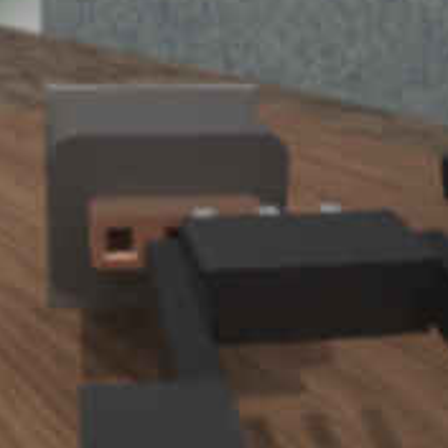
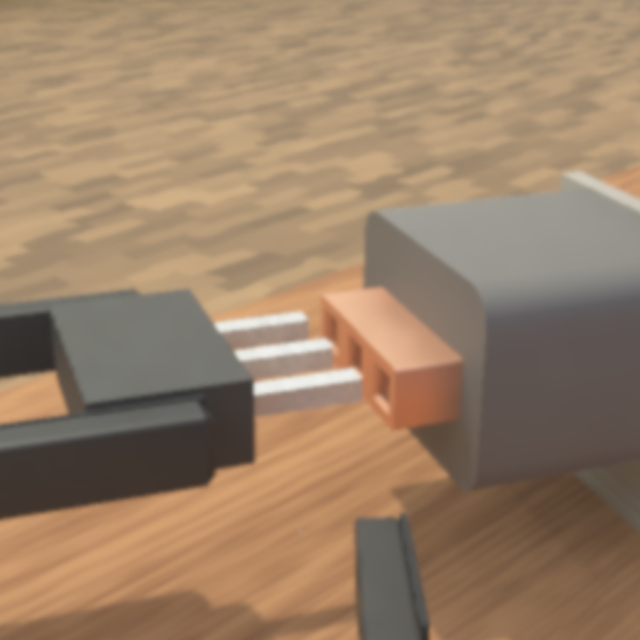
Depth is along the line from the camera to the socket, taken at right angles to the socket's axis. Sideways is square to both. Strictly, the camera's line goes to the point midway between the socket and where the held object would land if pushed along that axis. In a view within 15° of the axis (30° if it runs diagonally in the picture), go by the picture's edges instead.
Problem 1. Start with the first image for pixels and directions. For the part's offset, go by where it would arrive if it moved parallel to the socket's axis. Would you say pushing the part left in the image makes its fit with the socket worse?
No

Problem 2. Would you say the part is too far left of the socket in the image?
No

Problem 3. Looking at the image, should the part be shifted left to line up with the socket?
Yes

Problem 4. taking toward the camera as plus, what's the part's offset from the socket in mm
+0.9 mm

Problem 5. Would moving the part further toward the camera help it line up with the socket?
No
